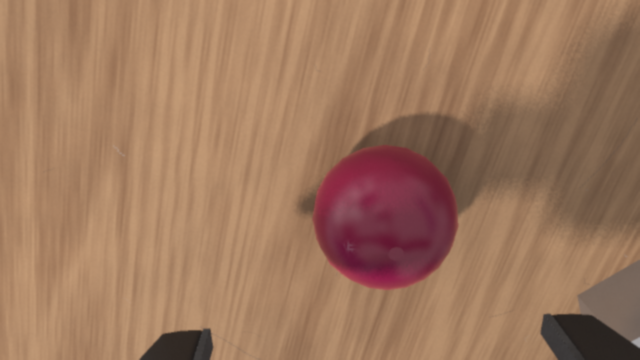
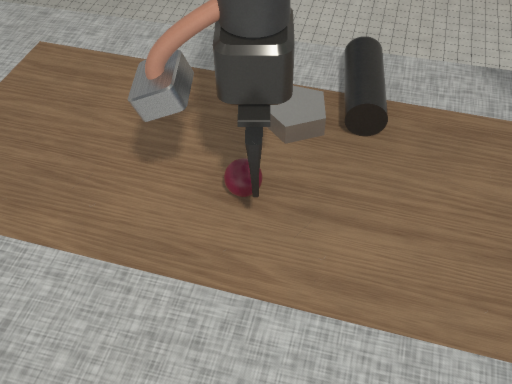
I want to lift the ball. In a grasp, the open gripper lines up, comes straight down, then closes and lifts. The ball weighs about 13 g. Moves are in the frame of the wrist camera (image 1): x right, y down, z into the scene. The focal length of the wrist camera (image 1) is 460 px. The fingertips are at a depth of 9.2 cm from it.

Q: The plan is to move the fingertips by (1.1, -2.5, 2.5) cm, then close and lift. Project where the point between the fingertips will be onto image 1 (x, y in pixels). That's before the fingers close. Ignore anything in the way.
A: (406, 200)

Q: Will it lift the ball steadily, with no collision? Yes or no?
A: Yes
